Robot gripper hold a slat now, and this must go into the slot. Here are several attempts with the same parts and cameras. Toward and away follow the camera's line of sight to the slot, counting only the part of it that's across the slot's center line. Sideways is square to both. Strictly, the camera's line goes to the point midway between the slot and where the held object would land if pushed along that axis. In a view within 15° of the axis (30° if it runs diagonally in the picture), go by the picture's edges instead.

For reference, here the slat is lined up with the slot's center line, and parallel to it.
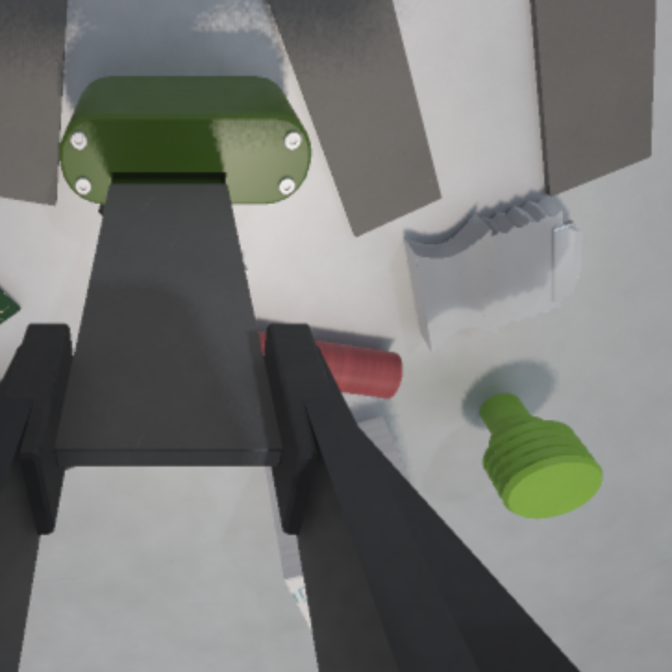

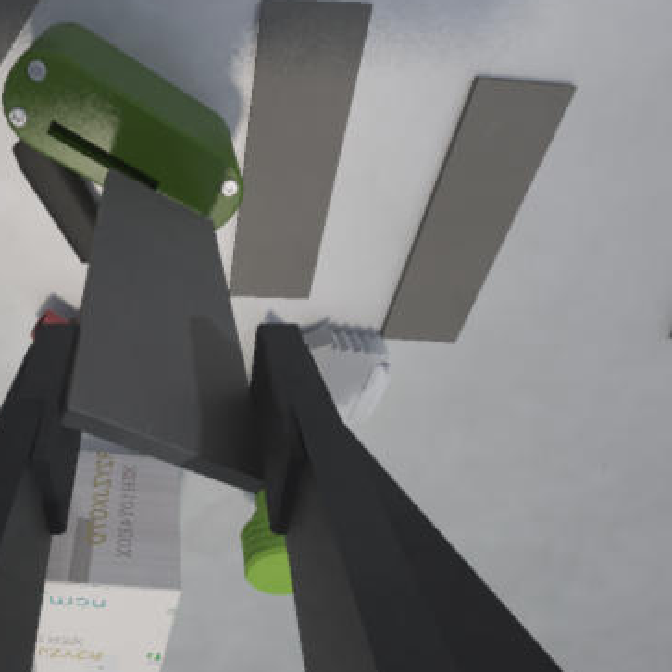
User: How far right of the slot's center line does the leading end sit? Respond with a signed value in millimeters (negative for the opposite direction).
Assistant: 14.5
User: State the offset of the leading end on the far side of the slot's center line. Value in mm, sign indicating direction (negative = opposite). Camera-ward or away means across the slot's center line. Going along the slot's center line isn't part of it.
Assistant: 5.9

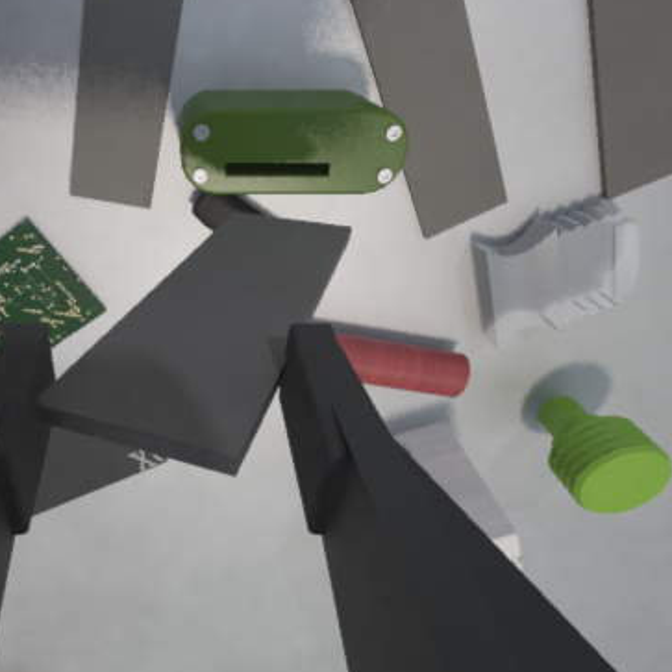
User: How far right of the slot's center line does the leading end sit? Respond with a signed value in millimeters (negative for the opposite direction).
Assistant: -3.7
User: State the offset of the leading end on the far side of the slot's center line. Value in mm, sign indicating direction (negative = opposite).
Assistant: 4.3

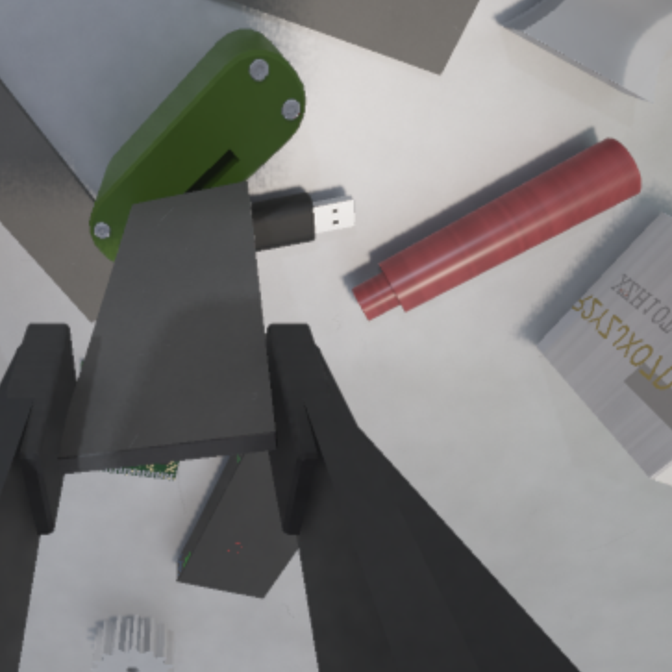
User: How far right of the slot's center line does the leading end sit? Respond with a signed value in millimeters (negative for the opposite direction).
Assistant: 0.0
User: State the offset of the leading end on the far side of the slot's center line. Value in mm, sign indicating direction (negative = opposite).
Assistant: 0.0

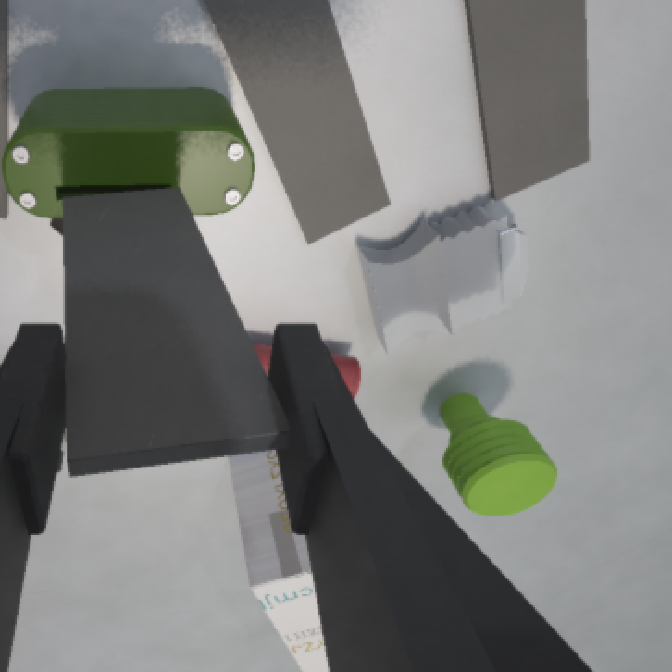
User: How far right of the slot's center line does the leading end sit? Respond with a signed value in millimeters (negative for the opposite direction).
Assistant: 2.1
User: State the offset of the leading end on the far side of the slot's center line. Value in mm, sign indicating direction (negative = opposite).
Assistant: -0.8

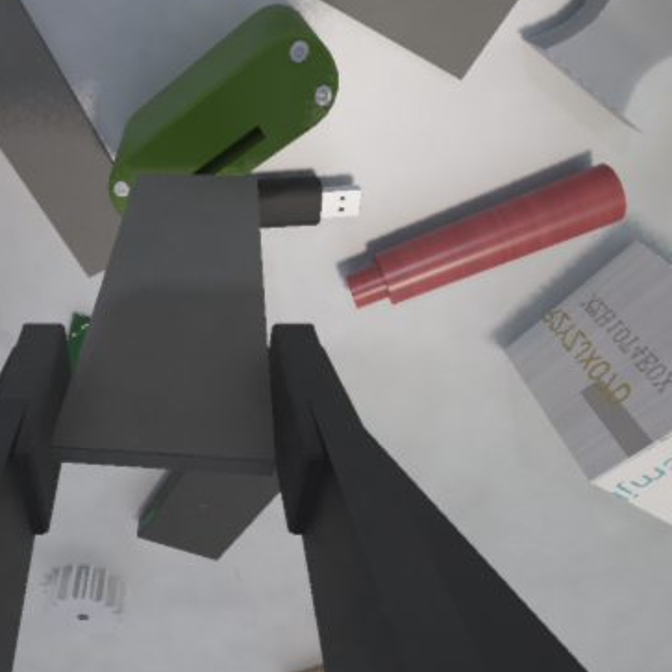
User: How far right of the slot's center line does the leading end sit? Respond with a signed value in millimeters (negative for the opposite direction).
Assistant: -3.9

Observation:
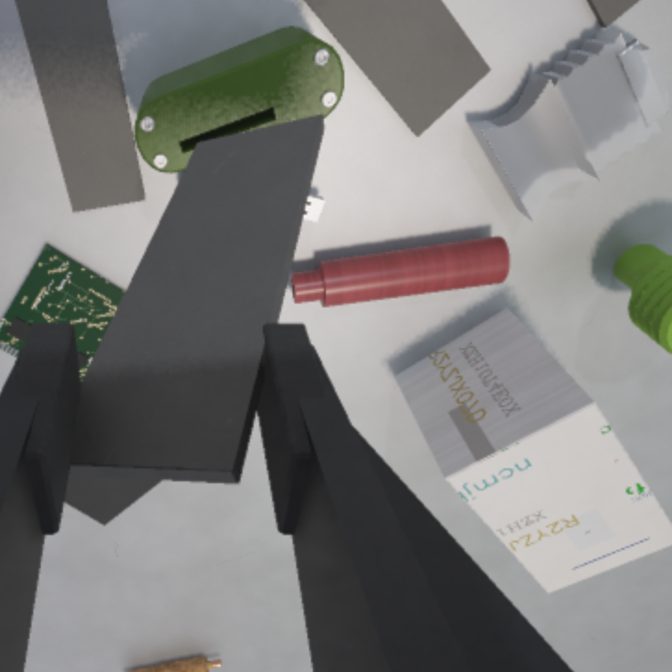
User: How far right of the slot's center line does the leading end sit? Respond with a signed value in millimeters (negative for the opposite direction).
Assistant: 3.7
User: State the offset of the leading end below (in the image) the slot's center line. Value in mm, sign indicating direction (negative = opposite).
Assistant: -9.5

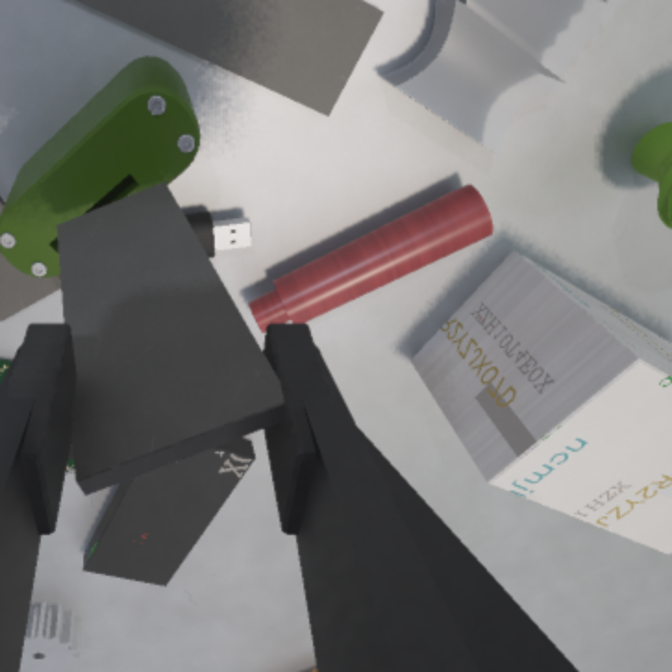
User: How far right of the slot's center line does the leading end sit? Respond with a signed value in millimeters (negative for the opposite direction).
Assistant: 4.9
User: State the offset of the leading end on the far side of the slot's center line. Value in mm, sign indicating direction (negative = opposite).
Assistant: -5.4
